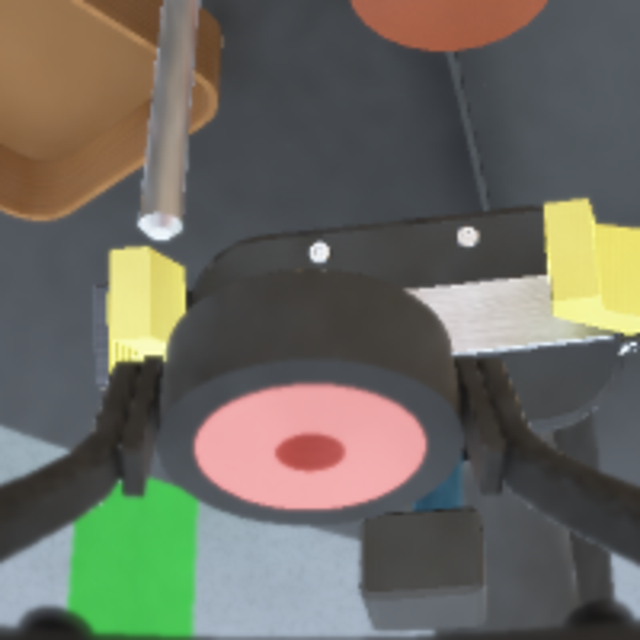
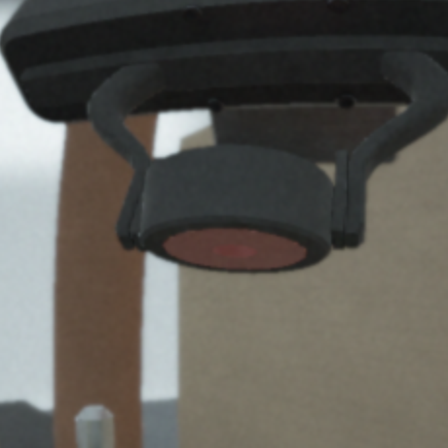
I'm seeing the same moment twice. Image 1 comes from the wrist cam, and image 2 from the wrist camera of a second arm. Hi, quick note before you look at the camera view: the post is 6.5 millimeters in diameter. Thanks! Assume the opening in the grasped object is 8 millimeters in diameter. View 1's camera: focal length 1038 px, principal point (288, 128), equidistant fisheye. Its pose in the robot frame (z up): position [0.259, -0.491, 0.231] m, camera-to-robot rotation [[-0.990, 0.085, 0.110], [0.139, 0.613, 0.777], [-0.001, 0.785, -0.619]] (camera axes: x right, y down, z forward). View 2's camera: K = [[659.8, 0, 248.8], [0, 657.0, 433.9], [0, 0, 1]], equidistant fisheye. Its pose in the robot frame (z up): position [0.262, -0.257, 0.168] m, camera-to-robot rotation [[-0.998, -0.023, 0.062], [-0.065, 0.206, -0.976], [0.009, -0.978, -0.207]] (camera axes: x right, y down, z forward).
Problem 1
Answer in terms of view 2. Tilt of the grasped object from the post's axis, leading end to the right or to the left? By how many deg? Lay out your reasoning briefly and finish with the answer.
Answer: Leading end at (234, 251)
10 mm back along its center line: (238, 200)
If it were straight, that would be at (235, 197)
The difference has a component of 3.9 px to the right
At about 5.45 px/mm, that's 3.9 / 5.45 = 0.7 mm
Its back end leans asin(0.7 / 10) = 4° that way, so its leading end points to the left
Answer: left, 4°

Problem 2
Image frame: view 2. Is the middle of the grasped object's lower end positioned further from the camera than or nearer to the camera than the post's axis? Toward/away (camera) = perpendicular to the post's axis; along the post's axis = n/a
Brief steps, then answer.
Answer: View 2: leading end at (234, 251), post at (94, 407)
View 1: leading end at (308, 361), post at (159, 234)
Let g be the gap along the axis, d the offset away from view 2's camera, and s the offset to the right in view 2
s ≈ 25.0 mm
In view 2 it looks 27.7 mm out along the axis: 0.99 g + 0.16 d - 0.02 s = 27.7
In view 1 it looks 14.0 mm out along the axis: 0.85 g - 0.47 d - 0.24 s = 14.0
Solving: g = 27.4 mm, d = 6.9 mm
Answer: further

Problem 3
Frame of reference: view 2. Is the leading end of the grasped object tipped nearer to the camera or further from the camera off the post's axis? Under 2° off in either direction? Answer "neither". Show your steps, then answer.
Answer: If it were straight, the grasped object would be seen about 94° from end-on
It's seen about 106° from end-on
Its back end leans 106 - 94 = 12° further from the camera, so its leading end points nearer to the camera
Answer: nearer

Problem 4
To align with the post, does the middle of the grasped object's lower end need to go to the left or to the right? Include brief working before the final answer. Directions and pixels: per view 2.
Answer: Leading end at (234, 251), post at (94, 407)
Gap along the axis ≈ 27.4 mm
Pushed straight on, it lands at (233, 399)
Its miss has a component of 139.8 px to the right
Scale that way ≈ 5.59 px/mm
Offset = 139.8 / 5.59 = 25.0 mm
Answer: left
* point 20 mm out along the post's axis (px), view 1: (150, 356)
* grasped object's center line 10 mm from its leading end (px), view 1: (310, 429)
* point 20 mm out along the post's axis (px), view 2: (92, 292)
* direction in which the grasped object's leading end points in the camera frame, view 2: [-0.05, 1.00, -0.01]
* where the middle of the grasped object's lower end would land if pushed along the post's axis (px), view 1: (306, 177)
